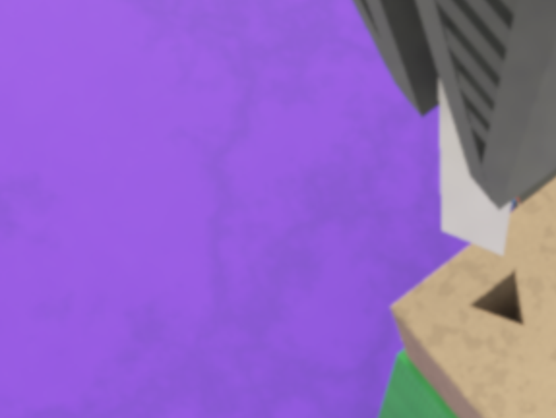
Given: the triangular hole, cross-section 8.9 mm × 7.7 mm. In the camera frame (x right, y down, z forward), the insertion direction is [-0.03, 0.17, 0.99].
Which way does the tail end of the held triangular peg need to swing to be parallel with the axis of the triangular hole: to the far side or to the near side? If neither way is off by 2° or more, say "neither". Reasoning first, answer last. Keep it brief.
Tip at (479, 226)
10 mm back along its center line: (481, 207)
If it were straight, that would be at (476, 200)
The difference has a component of 7.5 px to the near side
At about 7.81 px/mm, that's 7.5 / 7.81 = 1.0 mm
Its tail end leans asin(1.0 / 10) = 6° that way, so its tip points to the far side
So: Far side
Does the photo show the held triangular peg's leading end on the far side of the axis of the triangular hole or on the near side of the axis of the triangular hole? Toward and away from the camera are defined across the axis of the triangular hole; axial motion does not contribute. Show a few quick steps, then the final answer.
Tip at (479, 226), triangular hole at (502, 300)
Gap along the axis ≈ 39.0 mm
Pushed straight in, it lands at (489, 309)
Its miss has a component of 7.6 px to the near side
Scale that way ≈ 6.31 px/mm
Offset = 7.6 / 6.31 = 1.2 mm
So: Near side
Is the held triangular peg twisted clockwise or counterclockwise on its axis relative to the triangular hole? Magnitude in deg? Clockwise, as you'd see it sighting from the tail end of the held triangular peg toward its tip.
Clockwise, 1°
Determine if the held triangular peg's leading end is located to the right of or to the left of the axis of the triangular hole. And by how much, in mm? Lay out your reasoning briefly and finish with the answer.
Tip at (479, 226), triangular hole at (502, 300)
Gap along the axis ≈ 39.0 mm
Pushed straight in, it lands at (489, 309)
Its miss has a component of 13.9 px left
Scale that way ≈ 6.54 px/mm
Offset = 13.9 / 6.54 = 2.1 mm
So: Left, 2.1 mm
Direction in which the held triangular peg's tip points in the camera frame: [-0.09, 0.08, 0.99]
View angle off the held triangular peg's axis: 13°
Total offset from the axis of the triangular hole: 2.4 mm
